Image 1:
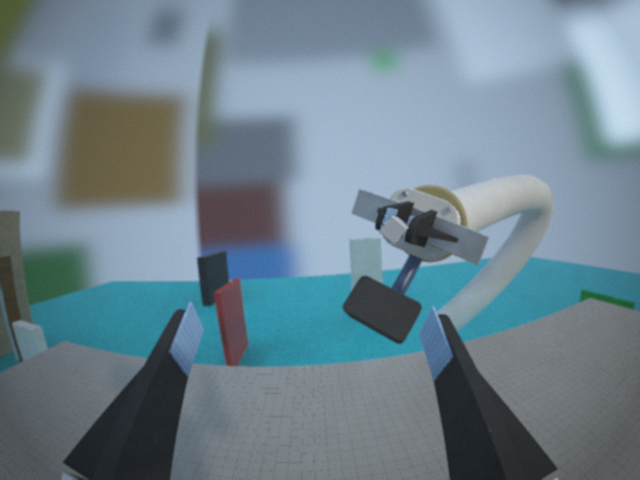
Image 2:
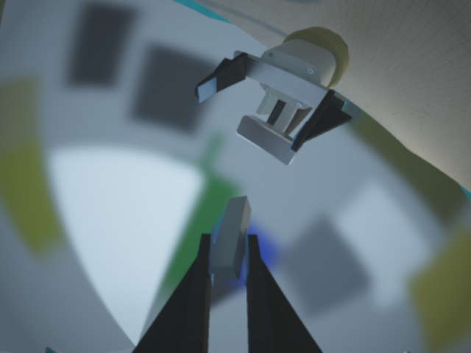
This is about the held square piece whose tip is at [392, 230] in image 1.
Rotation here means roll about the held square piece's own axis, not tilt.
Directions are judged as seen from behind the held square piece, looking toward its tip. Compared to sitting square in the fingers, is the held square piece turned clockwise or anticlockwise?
Anticlockwise
